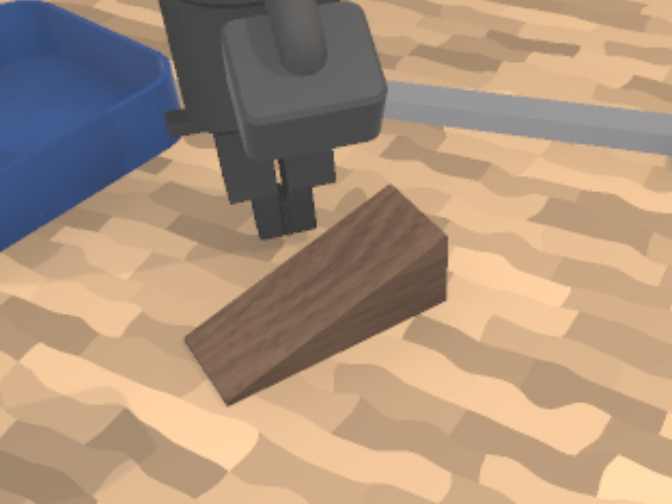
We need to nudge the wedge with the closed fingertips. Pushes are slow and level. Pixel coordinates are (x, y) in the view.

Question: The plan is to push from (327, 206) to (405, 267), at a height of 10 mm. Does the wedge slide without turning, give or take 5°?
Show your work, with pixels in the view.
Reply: In the view, it goes mostly right.
The center of mass is at (345, 286). Projected to the push's height, it's at (346, 291).
The push's line passes above the center of mass.
Pushing right, above the center of mass, turns it clockwise.
Answer: No.
